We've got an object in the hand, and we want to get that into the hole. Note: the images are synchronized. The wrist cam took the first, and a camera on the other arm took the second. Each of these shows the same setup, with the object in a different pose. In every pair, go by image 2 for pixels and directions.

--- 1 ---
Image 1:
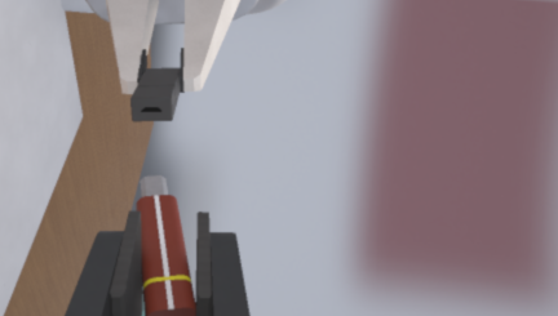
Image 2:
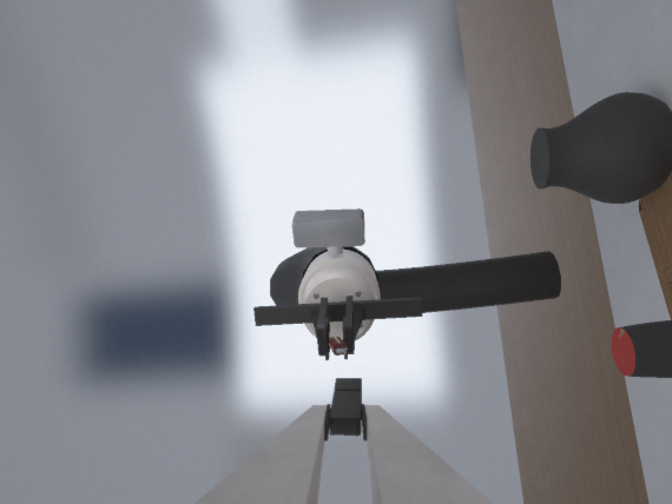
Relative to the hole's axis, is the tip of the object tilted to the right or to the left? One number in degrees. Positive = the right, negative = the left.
9
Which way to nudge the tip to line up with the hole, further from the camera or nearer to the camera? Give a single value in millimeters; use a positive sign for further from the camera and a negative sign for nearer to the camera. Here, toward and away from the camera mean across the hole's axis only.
-2.2
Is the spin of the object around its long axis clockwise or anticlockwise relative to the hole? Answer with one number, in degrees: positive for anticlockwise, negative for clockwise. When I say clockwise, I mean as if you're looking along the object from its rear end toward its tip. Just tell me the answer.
-3
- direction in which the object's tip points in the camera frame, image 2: [0.14, -0.01, -0.99]

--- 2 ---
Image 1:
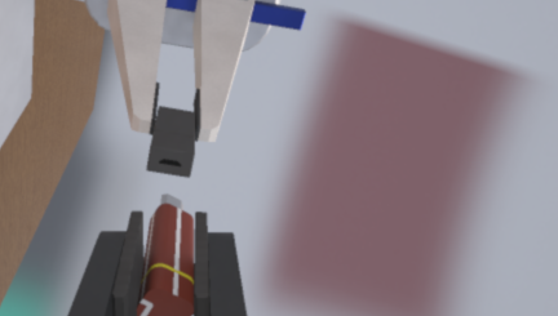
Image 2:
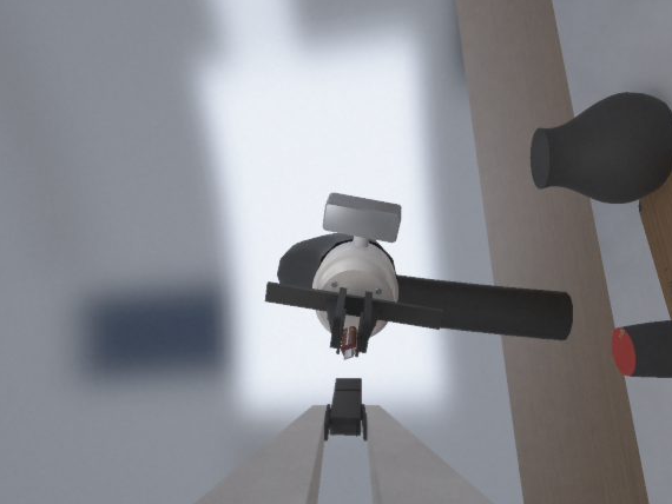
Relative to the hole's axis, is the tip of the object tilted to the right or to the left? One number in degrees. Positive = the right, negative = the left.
0
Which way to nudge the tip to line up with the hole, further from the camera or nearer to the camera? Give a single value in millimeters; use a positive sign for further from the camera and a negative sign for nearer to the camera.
2.6
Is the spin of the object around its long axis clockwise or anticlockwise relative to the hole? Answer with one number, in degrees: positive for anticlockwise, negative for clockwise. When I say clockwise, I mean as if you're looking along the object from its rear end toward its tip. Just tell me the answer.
-20
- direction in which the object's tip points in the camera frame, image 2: [-0.04, 0.21, -0.98]

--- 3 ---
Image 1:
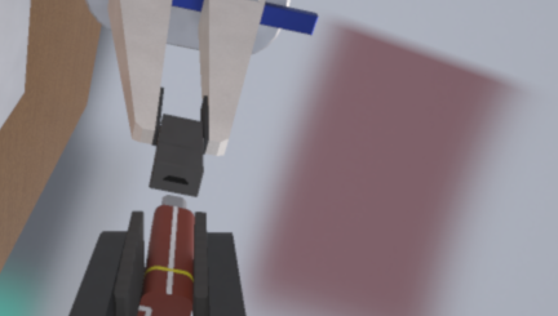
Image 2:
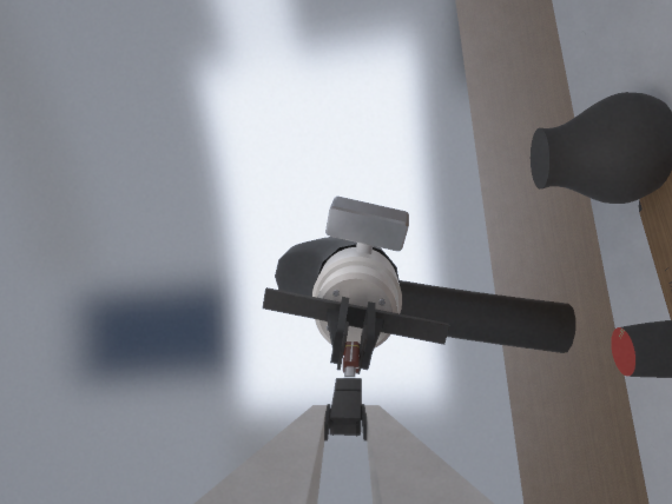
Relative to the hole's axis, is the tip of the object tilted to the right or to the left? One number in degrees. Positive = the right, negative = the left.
0
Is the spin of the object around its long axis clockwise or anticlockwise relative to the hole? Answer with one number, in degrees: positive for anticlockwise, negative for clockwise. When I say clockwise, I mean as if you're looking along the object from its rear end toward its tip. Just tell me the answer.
0
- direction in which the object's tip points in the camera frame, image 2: [-0.04, 0.21, -0.98]

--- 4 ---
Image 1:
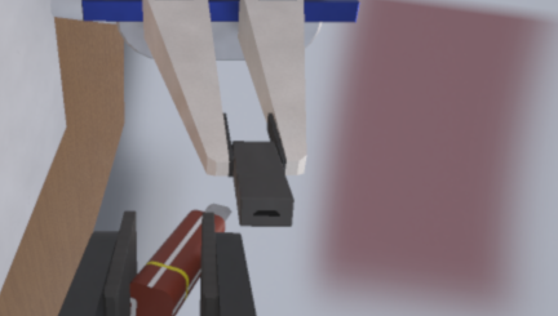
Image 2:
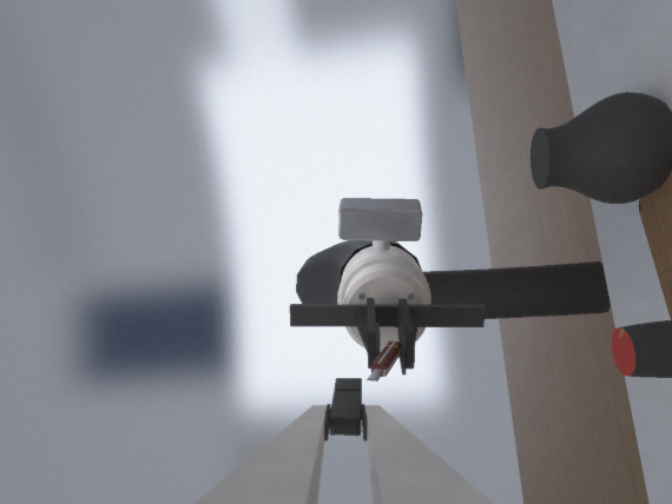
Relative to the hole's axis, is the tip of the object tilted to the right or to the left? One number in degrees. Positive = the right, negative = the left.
-19
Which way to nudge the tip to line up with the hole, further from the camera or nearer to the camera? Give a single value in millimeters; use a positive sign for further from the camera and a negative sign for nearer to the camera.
2.7
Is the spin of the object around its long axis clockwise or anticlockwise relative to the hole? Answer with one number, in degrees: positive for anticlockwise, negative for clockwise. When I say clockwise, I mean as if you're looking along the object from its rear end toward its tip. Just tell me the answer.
-5
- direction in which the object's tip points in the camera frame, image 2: [-0.38, 0.24, -0.89]

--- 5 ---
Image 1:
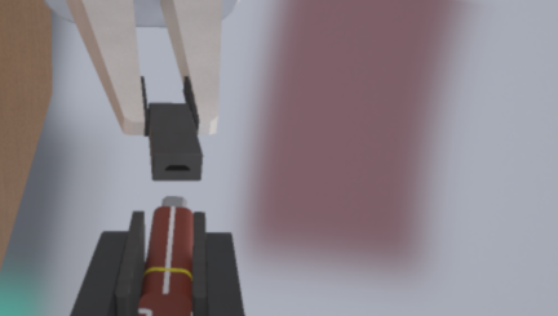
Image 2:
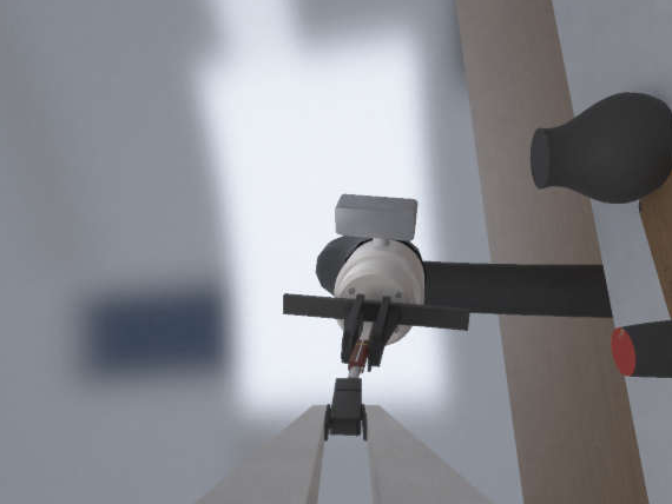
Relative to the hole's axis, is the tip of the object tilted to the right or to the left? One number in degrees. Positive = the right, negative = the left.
-6
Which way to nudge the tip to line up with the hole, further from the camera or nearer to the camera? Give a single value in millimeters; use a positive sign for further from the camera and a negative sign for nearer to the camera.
-1.5
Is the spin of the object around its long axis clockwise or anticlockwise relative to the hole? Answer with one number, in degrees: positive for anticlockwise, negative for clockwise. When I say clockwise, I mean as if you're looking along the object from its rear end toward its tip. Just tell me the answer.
0
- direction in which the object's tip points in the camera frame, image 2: [-0.16, 0.25, -0.95]

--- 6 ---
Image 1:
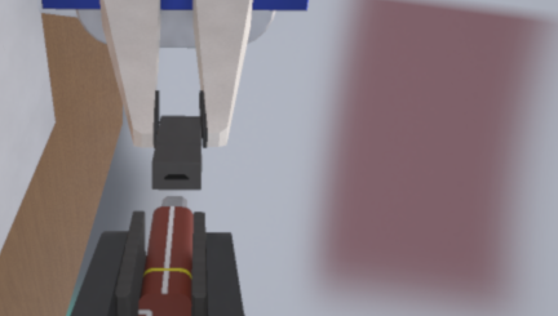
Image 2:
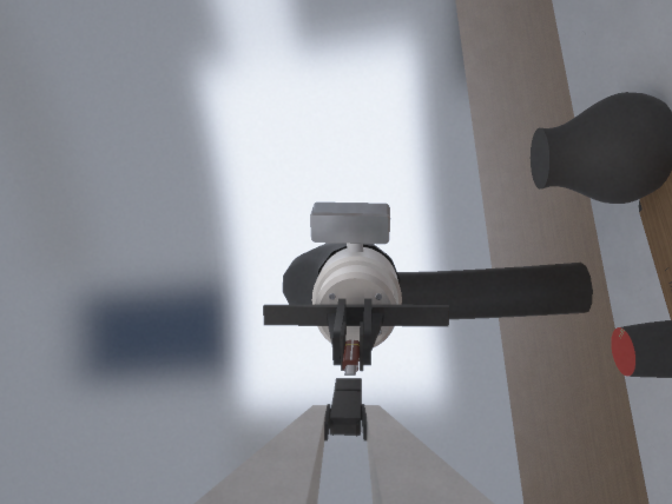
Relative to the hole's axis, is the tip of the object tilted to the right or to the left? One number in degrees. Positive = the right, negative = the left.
0
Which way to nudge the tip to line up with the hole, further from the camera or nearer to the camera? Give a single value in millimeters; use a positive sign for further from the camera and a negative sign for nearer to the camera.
0.0
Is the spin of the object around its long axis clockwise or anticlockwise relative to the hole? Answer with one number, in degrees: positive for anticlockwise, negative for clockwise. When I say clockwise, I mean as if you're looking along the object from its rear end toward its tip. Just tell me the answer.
0
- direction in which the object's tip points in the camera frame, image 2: [-0.05, 0.21, -0.98]
